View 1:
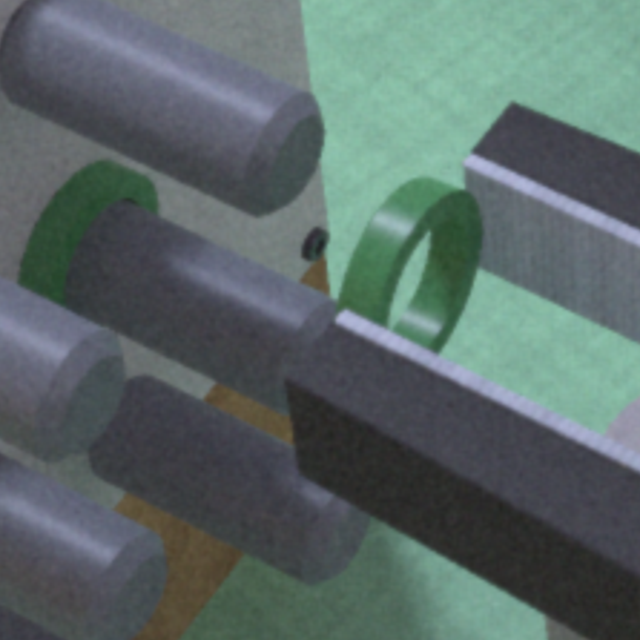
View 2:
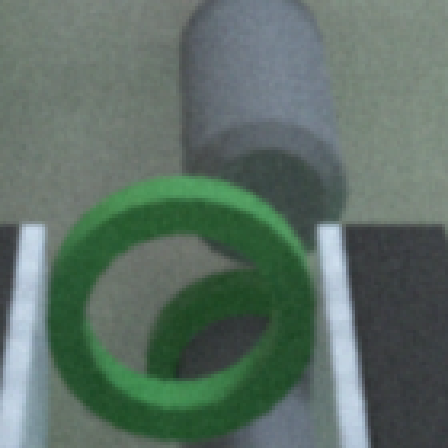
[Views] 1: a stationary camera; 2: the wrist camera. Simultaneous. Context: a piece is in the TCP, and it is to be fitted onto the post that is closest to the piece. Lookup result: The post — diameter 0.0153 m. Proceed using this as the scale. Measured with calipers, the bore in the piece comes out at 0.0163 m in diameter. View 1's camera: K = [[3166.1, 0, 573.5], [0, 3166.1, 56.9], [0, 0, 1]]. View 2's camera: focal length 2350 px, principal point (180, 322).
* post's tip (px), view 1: (297, 161)
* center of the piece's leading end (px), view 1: (390, 274)
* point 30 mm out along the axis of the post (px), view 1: (525, 266)
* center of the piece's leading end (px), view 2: (179, 298)
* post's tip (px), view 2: (266, 203)
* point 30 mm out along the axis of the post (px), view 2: (282, 369)
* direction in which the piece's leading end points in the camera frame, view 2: [-0.03, -0.45, 0.89]
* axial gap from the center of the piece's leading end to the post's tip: 17.8 mm
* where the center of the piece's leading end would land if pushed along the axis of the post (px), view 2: (177, 205)
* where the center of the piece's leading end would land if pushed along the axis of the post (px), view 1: (255, 211)

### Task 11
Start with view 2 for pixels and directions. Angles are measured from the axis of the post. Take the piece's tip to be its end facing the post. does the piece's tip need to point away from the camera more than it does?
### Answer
no

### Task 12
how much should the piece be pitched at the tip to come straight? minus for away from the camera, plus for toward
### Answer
+3.0°

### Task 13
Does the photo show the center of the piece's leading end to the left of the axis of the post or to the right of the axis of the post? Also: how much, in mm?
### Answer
left, 8.2 mm

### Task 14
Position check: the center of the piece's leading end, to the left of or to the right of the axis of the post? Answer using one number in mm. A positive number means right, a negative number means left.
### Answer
-8.2

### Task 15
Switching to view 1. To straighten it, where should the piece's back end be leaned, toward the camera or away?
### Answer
It should be leaned away from the camera.

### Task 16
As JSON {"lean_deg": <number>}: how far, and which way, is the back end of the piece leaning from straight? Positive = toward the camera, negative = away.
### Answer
{"lean_deg": 1.9}
